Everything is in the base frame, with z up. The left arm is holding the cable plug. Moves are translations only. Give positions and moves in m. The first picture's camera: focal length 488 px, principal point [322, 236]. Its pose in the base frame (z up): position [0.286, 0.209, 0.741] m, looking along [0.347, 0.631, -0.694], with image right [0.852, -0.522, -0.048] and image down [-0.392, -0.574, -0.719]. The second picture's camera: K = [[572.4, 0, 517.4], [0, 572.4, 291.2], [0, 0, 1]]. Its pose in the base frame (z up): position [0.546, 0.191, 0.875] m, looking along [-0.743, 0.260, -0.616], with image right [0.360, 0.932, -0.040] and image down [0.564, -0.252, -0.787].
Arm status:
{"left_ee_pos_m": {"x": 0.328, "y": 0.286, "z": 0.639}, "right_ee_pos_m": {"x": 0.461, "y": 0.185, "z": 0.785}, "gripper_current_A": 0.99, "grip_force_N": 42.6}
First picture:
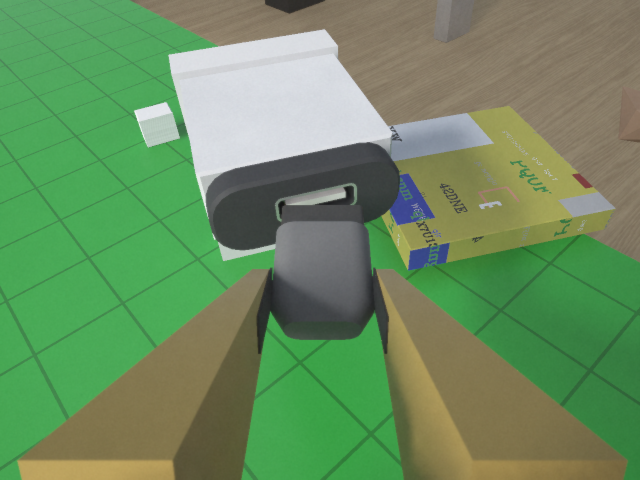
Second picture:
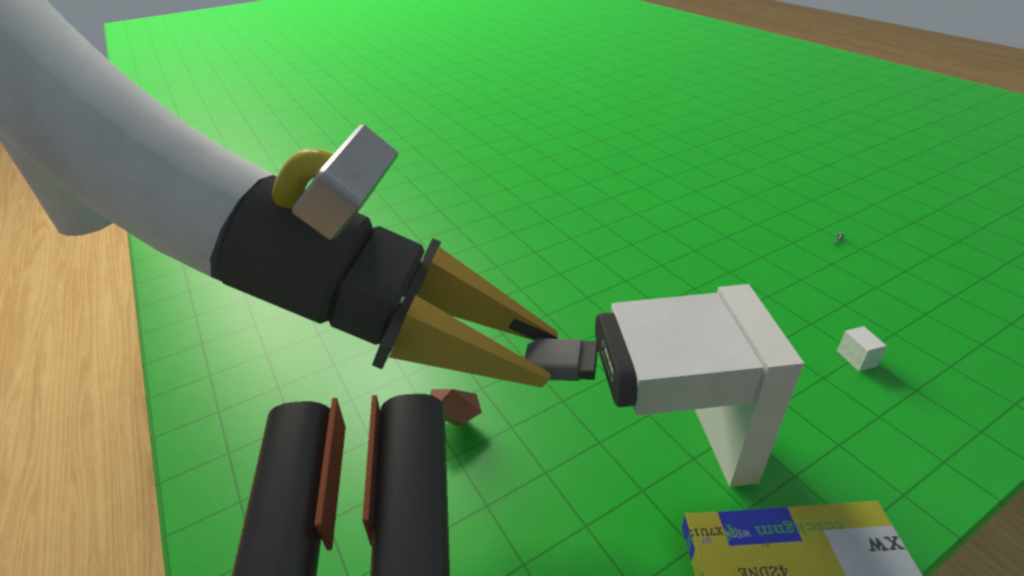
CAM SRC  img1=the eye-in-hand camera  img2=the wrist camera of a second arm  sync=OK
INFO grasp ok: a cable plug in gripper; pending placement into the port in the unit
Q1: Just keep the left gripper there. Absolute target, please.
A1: {"x": 0.328, "y": 0.286, "z": 0.639}
